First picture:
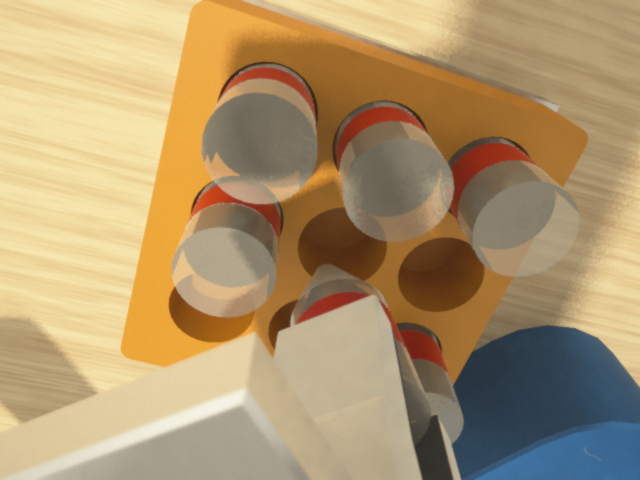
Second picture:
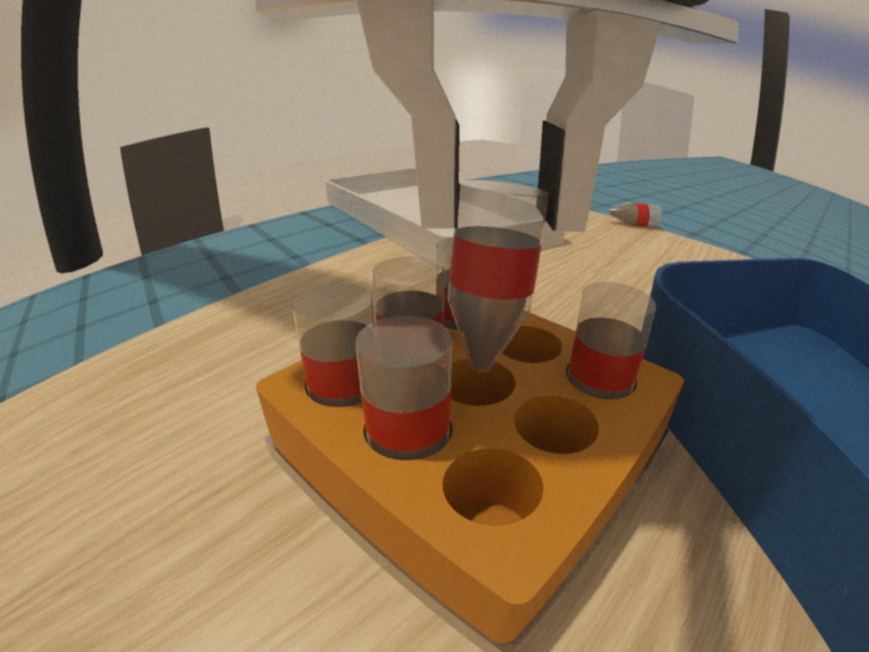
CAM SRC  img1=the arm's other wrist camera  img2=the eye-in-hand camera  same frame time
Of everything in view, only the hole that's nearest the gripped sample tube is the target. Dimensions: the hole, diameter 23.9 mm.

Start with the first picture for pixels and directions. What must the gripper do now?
Tilt the gripped sample tube's rear end 6° left and 3° to the near side, pivoting on its tip. Move the gripped sample tube 4.9 mm right and 2.0 mm to the near side. Then push it straight in.
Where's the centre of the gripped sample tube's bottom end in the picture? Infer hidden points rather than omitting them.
[326, 273]
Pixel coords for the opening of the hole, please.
[342, 248]
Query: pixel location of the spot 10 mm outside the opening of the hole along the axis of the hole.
[345, 267]
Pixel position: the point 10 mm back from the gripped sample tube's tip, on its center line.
[332, 295]
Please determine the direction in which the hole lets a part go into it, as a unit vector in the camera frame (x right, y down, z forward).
[-0.03, -0.46, 0.89]
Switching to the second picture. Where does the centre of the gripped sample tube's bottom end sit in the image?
[480, 367]
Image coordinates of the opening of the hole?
[476, 380]
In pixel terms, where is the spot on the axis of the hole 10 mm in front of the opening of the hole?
[478, 353]
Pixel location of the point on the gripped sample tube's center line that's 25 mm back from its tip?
[491, 284]
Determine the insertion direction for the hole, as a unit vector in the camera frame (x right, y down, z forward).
[0.00, 0.86, 0.51]
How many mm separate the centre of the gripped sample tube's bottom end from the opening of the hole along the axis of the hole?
8.6 mm
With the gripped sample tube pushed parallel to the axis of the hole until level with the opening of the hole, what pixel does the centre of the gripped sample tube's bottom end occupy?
[478, 391]
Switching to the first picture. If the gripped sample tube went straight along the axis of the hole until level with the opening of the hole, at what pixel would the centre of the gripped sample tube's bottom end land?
[324, 256]
